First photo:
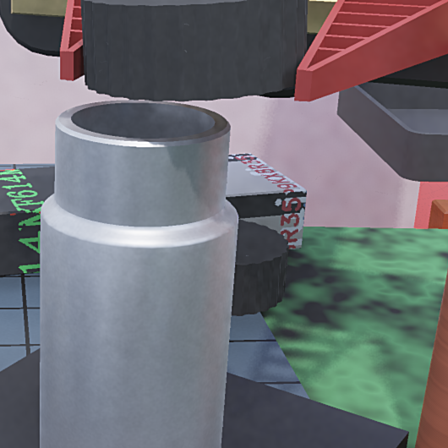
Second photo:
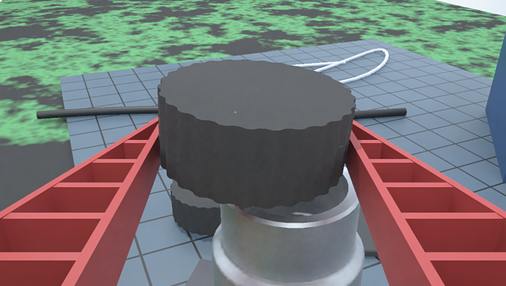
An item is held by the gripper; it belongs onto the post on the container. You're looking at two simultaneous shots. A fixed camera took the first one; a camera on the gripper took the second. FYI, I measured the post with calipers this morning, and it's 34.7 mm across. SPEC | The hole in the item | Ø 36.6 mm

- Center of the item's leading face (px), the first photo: (193, 78)
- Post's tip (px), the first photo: (142, 119)
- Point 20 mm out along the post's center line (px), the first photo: (146, 17)
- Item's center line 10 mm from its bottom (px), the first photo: (193, 26)
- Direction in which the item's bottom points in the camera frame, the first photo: [0.06, 0.94, 0.34]
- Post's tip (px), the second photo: (290, 181)
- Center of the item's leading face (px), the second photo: (252, 155)
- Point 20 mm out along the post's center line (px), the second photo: (293, 106)
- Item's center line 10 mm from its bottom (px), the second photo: (255, 116)
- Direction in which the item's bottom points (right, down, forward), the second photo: [-0.07, 0.89, 0.45]
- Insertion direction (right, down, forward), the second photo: [0.00, 0.89, 0.45]
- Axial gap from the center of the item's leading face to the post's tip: 9 mm
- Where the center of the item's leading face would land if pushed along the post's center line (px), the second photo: (252, 186)
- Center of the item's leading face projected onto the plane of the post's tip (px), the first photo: (191, 121)

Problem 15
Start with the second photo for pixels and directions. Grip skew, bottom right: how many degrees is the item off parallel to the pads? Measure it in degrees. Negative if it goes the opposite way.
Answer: -4

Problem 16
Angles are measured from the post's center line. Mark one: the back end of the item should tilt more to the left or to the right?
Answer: left

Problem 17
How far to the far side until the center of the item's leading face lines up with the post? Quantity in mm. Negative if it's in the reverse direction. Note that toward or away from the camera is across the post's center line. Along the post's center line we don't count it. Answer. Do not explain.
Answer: 3

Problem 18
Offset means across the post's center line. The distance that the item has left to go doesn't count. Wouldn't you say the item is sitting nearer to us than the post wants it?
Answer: Yes

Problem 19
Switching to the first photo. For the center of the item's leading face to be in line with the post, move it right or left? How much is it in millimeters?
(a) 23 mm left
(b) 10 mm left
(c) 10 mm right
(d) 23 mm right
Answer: b

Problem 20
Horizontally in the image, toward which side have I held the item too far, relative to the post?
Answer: The right.
